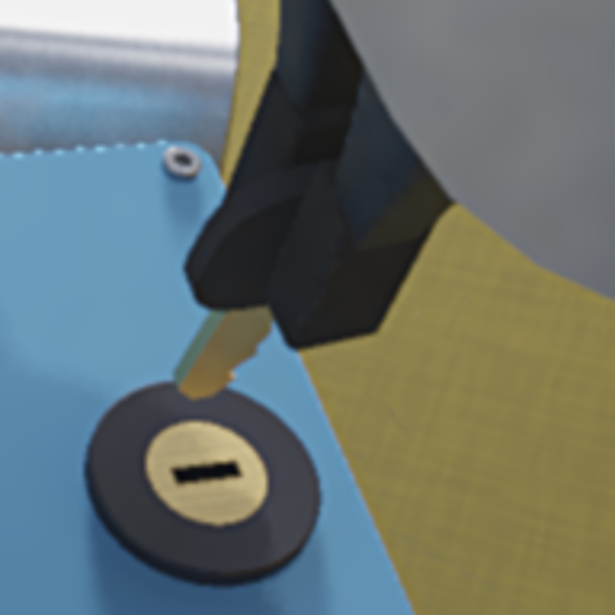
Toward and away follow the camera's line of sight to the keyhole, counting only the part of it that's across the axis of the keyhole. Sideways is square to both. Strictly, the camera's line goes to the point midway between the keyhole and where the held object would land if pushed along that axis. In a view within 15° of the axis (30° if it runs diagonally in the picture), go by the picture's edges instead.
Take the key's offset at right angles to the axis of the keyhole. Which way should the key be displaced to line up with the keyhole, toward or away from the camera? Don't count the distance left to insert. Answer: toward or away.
toward
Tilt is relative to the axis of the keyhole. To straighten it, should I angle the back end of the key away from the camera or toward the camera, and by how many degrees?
Away from the camera, 5 degrees
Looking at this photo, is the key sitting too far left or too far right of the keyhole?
It's sitting too far left.
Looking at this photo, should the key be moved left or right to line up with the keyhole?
It should be moved right.
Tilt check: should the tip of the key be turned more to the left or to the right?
right
